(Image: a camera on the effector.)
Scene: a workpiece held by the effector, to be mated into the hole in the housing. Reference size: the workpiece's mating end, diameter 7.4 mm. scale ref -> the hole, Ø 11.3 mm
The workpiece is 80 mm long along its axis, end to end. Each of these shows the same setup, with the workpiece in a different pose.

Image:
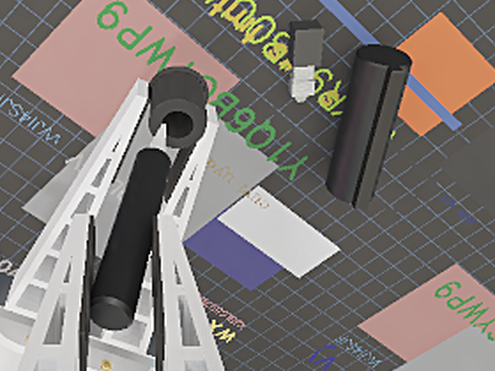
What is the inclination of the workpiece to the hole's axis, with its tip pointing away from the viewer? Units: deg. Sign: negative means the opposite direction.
-3

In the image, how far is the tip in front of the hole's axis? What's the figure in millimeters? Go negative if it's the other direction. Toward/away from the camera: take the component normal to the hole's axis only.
-0.2
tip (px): (163, 125)
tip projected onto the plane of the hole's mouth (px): (163, 124)
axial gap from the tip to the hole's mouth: 0.3 mm

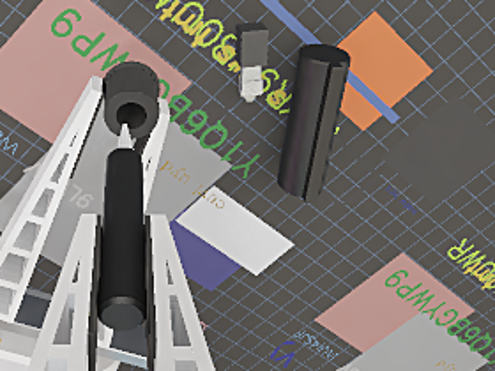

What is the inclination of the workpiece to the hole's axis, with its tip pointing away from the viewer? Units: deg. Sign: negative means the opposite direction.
-4

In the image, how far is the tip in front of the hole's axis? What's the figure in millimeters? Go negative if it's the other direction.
0.8
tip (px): (125, 125)
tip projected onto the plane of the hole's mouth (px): (125, 114)
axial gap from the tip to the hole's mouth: 8.3 mm

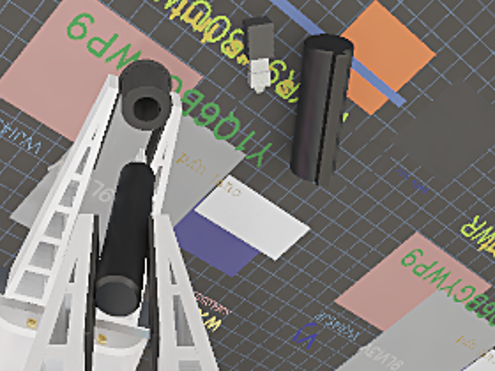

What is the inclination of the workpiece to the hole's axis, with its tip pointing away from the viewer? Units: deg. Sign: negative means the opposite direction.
7

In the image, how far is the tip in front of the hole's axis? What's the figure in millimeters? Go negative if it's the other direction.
-1.5
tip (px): (142, 149)
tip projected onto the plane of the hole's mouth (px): (141, 112)
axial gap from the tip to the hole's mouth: 27.2 mm

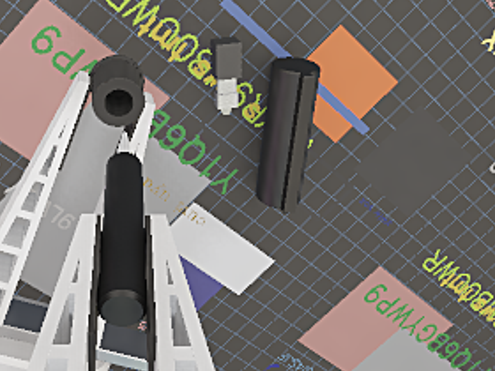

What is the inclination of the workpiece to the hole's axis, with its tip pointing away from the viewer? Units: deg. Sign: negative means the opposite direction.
-5

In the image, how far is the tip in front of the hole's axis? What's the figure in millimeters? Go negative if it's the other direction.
-4.4
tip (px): (124, 133)
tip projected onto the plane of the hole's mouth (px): (122, 113)
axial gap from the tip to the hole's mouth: 17.5 mm

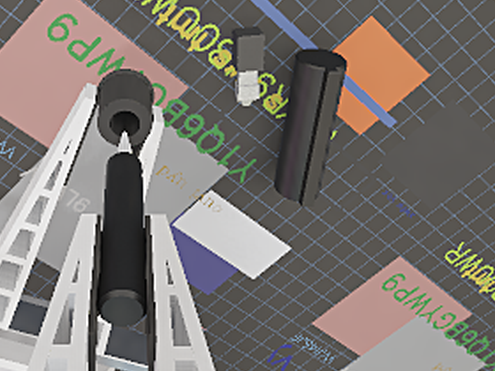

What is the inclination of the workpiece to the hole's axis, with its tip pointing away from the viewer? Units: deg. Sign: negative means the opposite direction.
0

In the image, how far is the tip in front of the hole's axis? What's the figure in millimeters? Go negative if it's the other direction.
0.0
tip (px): (124, 133)
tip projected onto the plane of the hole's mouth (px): (124, 124)
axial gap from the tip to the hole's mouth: 6.7 mm

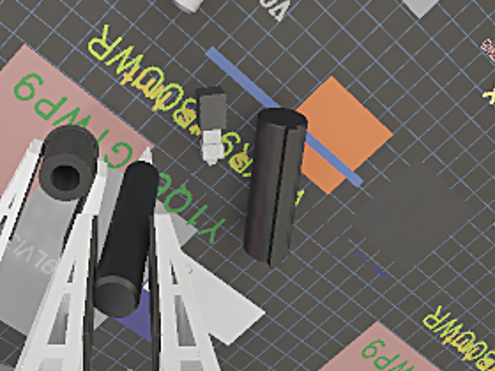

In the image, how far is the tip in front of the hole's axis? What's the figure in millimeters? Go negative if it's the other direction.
17.3
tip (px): (148, 148)
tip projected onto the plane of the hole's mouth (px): (147, 142)
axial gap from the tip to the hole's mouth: 5.2 mm

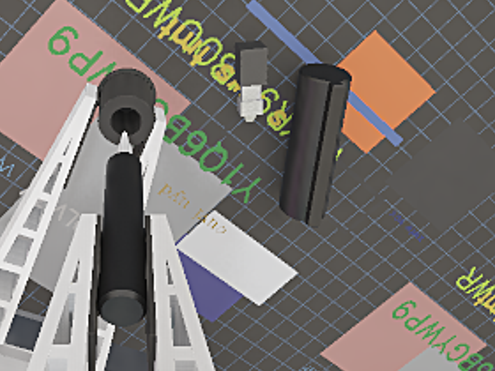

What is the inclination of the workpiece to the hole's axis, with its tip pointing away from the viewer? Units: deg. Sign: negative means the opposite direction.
-4

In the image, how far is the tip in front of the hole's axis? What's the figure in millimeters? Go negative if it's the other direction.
-3.7
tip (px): (124, 133)
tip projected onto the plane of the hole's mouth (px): (124, 131)
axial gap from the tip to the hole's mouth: 2.0 mm
